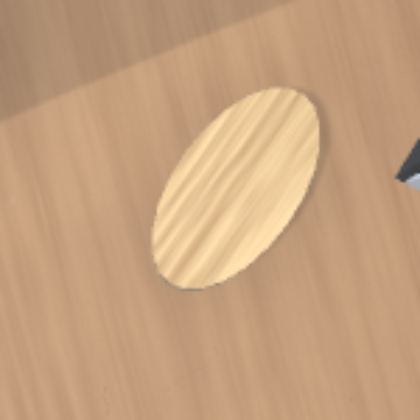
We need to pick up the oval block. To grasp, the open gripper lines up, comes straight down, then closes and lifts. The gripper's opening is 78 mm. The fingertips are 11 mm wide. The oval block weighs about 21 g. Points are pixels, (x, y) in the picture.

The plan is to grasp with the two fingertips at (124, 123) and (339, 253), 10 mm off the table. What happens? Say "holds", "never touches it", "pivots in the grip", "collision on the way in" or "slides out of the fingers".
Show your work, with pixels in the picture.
Way in: clear.
The fingers overlap it by 7 mm from their tips.
Width at the pads: 36 mm
Once gripped, the pads press on it head-on.
Weight: about 21 g
Center of mass: (233, 192), 1 mm horizontally from the middle of where it's gripped
The pads can hold that.
Answer: holds
